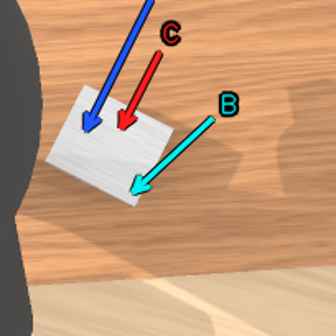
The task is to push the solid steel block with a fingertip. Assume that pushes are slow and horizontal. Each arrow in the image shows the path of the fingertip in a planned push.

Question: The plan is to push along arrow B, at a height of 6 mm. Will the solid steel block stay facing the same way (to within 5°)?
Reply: No.
